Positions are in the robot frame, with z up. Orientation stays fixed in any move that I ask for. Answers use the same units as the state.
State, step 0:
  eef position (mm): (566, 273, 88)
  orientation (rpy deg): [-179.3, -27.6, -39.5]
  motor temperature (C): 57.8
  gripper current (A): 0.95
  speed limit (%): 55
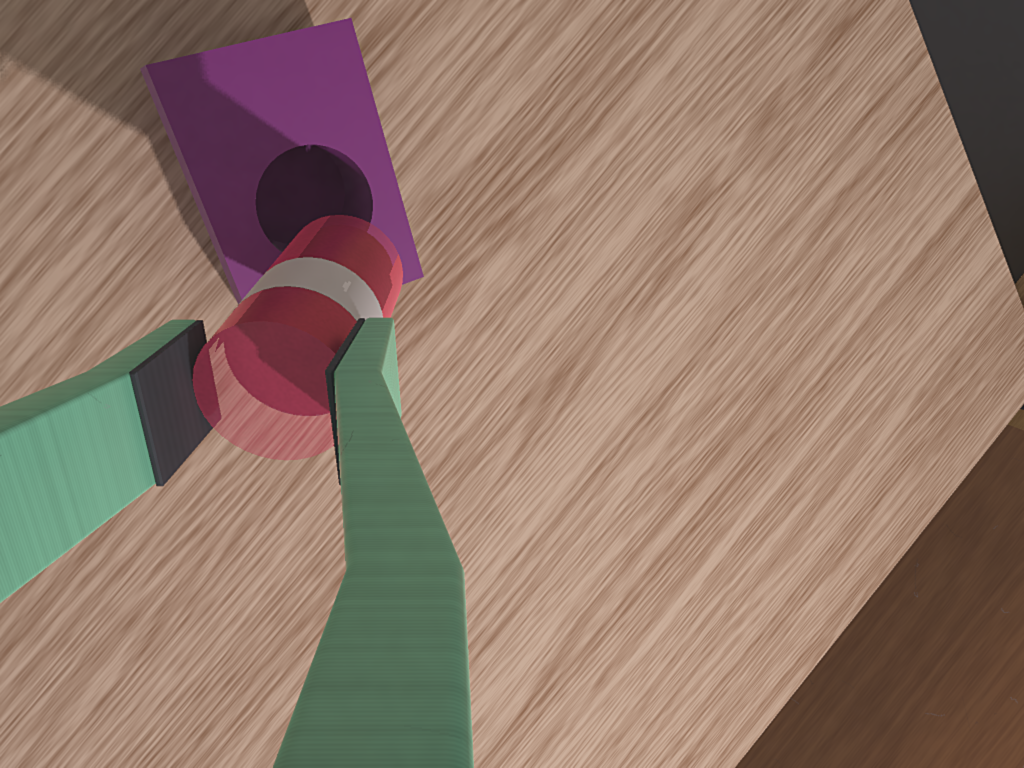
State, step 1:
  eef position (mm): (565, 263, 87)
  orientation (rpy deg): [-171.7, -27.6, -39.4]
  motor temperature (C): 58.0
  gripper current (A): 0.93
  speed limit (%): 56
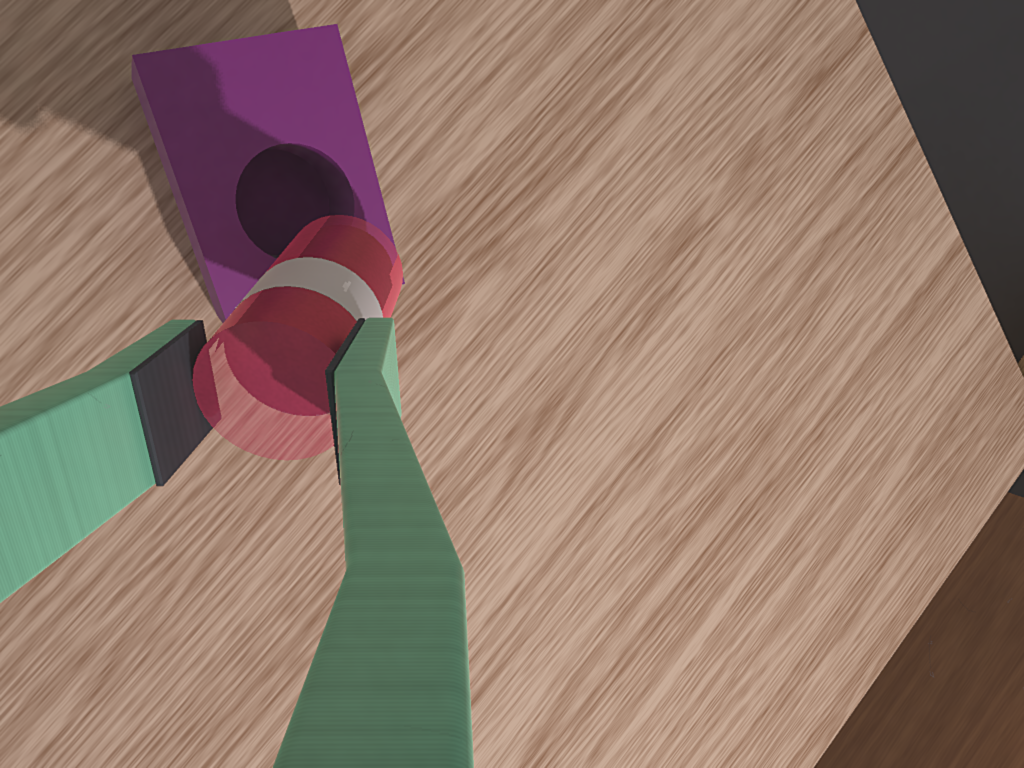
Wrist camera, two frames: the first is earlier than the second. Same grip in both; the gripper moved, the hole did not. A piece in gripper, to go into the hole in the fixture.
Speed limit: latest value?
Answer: 56%
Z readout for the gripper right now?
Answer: 87 mm
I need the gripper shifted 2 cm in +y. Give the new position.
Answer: (565, 283, 87)
